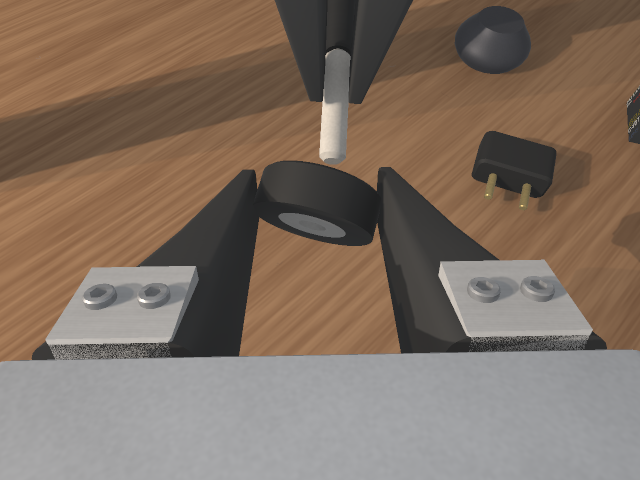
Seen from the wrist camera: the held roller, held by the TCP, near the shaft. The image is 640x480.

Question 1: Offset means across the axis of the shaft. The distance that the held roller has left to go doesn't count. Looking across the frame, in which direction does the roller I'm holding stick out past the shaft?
To the left.
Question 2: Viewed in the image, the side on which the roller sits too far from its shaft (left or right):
Left
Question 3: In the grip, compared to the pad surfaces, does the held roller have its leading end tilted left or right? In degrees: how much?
Right, 16°
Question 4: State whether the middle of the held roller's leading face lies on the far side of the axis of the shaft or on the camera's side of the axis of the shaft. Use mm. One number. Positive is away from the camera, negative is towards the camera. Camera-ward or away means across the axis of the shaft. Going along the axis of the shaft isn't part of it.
0.8
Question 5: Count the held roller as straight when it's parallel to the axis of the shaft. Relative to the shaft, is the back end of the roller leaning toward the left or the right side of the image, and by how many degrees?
Toward the left side, 12 degrees
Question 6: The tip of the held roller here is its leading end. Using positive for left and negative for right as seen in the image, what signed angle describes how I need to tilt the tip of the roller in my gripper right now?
12°
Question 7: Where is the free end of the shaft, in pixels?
(332, 161)
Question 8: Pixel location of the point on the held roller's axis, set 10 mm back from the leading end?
(313, 219)
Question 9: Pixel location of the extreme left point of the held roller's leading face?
(264, 172)
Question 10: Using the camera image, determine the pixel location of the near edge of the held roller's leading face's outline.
(323, 163)
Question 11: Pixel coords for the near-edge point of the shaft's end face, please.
(332, 158)
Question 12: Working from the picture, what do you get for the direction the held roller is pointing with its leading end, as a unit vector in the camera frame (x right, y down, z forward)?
[0.26, -0.94, 0.22]
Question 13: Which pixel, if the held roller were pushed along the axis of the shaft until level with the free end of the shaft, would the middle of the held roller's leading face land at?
(324, 162)
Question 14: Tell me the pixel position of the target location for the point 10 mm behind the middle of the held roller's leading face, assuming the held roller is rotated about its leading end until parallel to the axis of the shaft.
(320, 220)
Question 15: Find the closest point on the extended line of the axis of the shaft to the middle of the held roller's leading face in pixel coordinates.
(330, 186)
